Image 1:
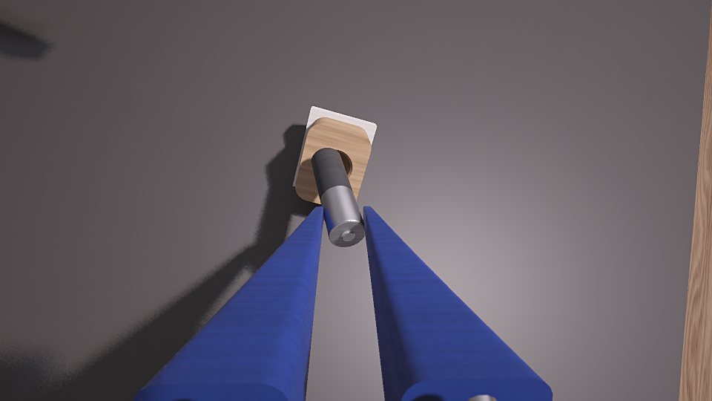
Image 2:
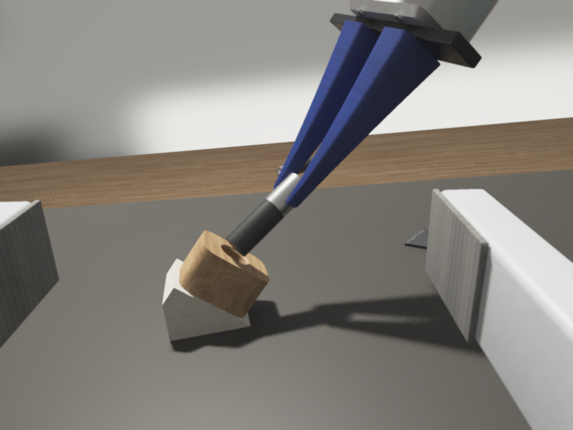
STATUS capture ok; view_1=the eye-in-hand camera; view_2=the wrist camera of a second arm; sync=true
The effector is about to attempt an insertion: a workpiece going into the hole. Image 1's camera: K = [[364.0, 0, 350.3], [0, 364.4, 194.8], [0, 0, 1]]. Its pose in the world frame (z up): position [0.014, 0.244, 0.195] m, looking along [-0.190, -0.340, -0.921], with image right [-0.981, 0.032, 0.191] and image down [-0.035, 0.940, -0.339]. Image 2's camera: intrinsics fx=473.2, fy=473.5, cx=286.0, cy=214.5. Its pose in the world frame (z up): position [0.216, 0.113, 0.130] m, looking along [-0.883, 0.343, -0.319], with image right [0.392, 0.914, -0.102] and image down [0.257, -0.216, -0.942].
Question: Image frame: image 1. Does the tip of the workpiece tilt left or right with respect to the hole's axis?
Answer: left
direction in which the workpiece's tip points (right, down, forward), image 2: [-0.69, 0.69, -0.21]
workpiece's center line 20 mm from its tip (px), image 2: [261, 220]
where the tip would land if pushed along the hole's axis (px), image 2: [229, 254]
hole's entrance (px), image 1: [334, 167]
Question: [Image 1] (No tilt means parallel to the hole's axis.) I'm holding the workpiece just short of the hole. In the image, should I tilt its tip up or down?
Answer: Down
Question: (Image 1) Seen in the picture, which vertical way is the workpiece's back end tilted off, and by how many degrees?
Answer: Down, 20°
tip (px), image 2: [234, 247]
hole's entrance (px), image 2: [235, 254]
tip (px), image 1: [326, 160]
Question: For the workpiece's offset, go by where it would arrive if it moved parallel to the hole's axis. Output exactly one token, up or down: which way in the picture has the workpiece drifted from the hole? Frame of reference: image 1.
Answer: up
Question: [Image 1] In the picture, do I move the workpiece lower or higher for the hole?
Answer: Move it lower in the picture.
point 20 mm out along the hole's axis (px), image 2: [255, 223]
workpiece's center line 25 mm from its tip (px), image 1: [335, 192]
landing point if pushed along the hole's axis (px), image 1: [326, 157]
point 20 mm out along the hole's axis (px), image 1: [333, 179]
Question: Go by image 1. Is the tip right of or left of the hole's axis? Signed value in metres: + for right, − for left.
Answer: -0.004
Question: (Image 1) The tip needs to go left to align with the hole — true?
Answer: no
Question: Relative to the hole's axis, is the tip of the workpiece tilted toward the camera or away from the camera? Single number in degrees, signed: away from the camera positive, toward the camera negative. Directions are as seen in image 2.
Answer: -21
